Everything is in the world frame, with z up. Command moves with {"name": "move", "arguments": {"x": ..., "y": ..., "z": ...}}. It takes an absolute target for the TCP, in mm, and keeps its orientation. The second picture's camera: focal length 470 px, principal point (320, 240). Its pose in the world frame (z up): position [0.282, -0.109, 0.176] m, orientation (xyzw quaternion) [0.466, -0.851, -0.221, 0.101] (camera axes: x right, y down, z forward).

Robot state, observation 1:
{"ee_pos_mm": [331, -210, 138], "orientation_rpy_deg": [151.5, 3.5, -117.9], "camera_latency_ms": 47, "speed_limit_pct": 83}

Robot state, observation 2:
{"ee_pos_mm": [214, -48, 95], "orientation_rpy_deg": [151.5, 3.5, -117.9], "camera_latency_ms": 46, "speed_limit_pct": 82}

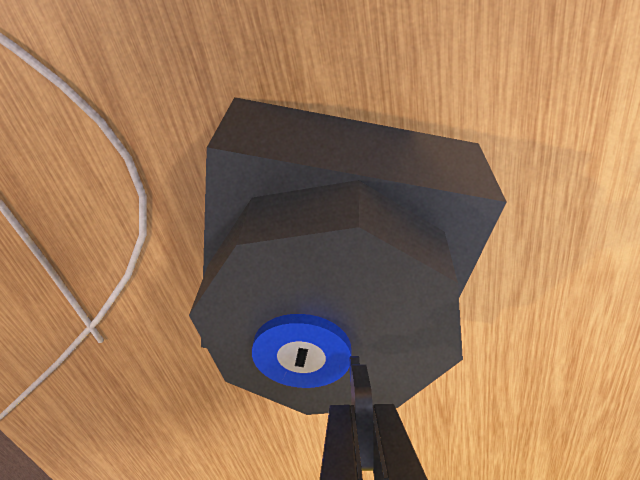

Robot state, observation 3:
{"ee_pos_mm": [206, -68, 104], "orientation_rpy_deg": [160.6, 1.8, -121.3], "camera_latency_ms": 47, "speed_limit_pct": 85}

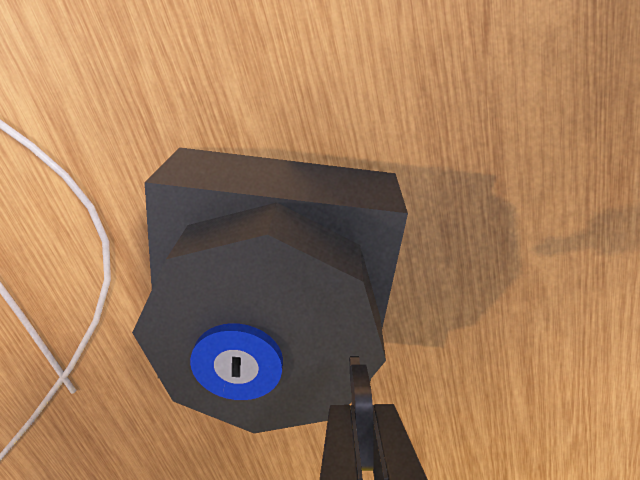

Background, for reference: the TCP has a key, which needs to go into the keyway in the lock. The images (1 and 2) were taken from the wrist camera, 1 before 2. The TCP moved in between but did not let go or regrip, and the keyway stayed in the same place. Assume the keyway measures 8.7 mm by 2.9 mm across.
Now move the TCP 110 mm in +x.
{"name": "move", "arguments": {"x": 316, "y": -68, "z": 104}}
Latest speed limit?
85%
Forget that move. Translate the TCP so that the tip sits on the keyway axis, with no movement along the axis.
{"name": "move", "arguments": {"x": 215, "y": -30, "z": 104}}
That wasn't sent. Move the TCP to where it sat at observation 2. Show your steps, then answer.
Now at [206, -68, 104]
Move by [8, 20, -9]
x: 206 + 8 = 214
y: -68 + 20 = -48
z: 104 - 9 = 95
Answer: {"name": "move", "arguments": {"x": 214, "y": -48, "z": 95}}
